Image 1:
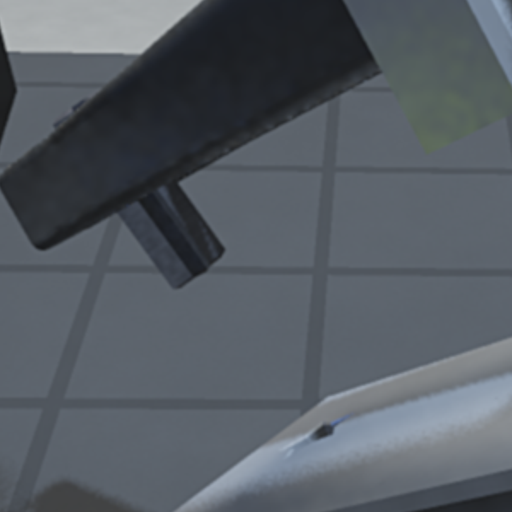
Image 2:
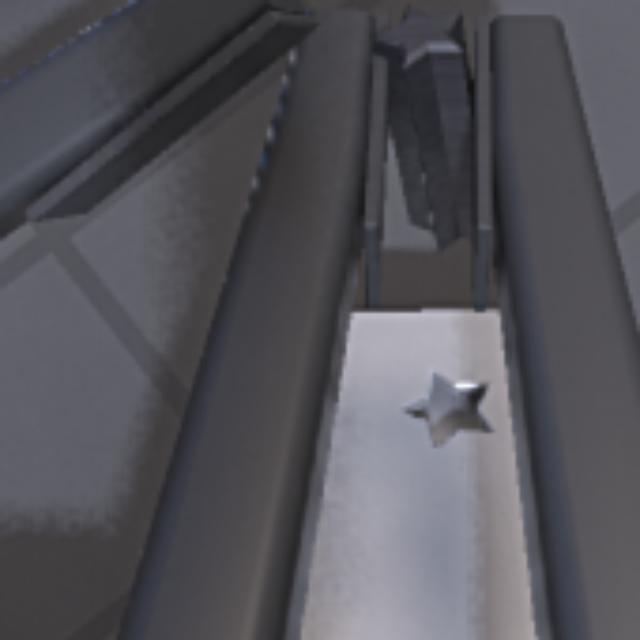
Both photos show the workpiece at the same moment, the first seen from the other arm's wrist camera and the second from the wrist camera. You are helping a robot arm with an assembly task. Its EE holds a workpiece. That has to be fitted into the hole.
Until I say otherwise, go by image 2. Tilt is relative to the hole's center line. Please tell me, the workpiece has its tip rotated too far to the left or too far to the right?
Too far to the right.
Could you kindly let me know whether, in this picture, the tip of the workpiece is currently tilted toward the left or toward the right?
The tip is tilted toward the right.
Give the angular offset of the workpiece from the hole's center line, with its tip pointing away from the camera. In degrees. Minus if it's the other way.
+1
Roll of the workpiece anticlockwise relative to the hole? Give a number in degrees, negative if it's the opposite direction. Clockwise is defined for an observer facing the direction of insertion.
-2
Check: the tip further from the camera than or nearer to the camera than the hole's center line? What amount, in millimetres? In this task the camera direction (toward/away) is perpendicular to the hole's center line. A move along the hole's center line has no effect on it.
further, 4.3 mm
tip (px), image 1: (198, 273)
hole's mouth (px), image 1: (314, 435)
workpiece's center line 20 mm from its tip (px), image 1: (101, 138)
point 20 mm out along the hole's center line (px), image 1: (234, 292)
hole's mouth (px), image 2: (450, 407)
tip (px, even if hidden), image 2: (454, 224)
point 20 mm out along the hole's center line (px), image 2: (455, 284)
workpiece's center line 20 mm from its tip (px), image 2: (427, 72)
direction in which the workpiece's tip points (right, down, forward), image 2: [0.12, 0.66, 0.74]
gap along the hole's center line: 24.0 mm
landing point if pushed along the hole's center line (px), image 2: (448, 376)
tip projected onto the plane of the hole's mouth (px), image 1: (293, 441)
